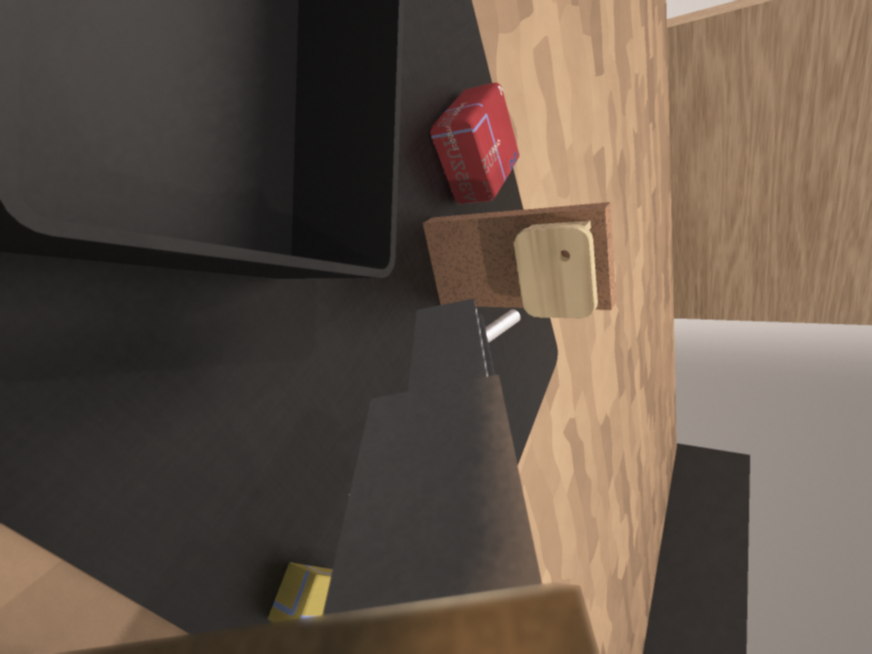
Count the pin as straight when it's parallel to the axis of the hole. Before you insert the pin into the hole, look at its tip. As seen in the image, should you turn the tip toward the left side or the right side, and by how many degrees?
The left side, 16 degrees
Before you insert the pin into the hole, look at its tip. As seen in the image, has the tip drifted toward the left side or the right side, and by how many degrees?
The right side, 16 degrees
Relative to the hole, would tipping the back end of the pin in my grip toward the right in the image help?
Yes
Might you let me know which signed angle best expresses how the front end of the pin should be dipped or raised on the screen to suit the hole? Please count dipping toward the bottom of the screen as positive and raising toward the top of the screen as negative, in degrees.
+6°
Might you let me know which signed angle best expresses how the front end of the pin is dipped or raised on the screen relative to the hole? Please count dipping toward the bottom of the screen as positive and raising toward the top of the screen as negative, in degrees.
-6°
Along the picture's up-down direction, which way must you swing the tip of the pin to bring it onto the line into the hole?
Downward
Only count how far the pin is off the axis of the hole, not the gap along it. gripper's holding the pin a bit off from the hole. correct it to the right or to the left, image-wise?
to the left
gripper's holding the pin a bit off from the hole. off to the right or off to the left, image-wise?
to the right
